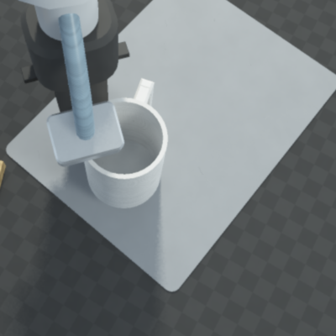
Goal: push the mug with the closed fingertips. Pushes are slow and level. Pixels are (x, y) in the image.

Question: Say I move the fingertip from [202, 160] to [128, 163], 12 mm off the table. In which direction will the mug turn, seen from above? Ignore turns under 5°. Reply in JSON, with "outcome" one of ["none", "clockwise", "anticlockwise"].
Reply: {"outcome": "none"}
